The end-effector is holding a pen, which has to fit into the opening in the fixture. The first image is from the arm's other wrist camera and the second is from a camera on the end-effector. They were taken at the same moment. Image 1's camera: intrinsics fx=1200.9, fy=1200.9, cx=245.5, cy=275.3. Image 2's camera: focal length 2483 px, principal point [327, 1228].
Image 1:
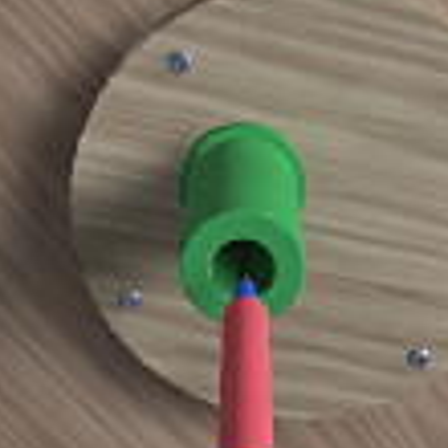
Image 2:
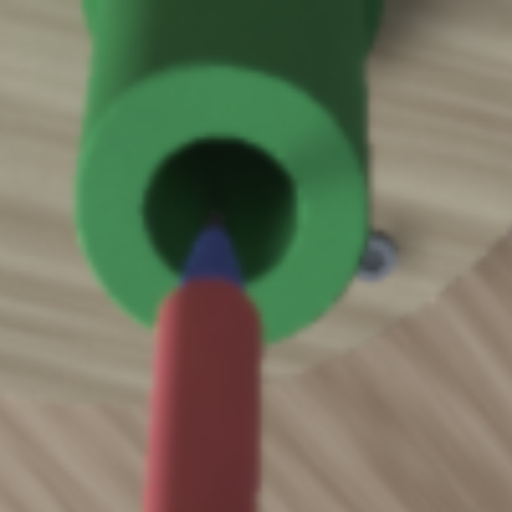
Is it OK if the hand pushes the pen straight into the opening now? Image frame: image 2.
Yes. It's lined up and straight, so push it straight in.
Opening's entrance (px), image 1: [242, 270]
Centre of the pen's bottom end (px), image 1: [245, 274]
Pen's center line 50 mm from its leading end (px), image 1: [245, 419]
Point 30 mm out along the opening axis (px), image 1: [241, 347]
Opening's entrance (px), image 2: [223, 214]
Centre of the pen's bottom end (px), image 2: [215, 216]
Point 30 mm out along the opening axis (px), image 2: [214, 418]
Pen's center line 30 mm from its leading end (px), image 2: [205, 422]
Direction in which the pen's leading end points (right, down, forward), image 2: [-0.01, -0.74, 0.67]
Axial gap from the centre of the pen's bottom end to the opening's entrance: 1.2 mm
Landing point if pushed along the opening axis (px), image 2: [215, 208]
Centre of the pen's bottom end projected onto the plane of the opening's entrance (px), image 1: [245, 272]
